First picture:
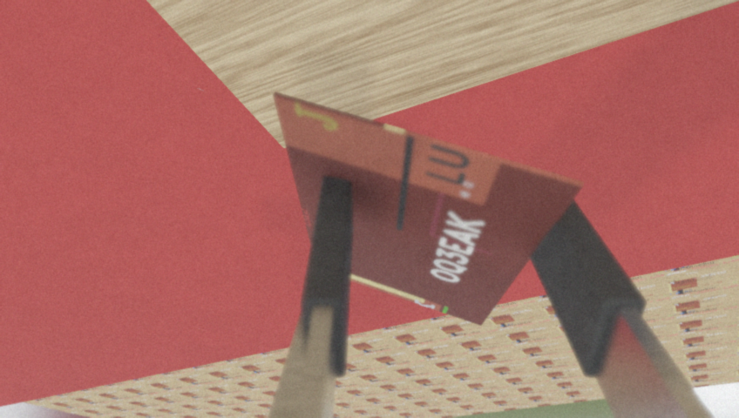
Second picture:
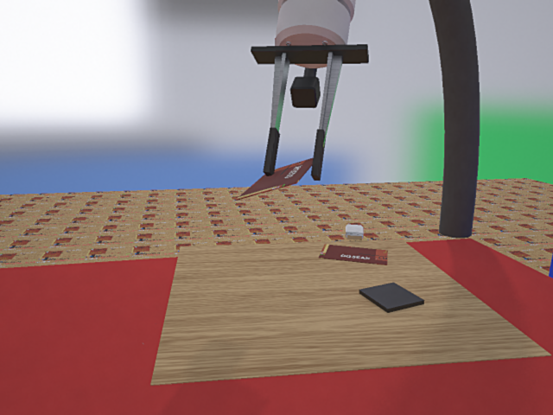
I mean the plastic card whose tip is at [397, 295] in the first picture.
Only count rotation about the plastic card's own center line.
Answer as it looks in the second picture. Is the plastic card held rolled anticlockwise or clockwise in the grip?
Anticlockwise
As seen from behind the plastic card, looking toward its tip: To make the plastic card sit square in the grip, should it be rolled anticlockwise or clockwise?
Anticlockwise
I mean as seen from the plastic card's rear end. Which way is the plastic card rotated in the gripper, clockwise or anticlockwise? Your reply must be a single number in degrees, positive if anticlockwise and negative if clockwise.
-20
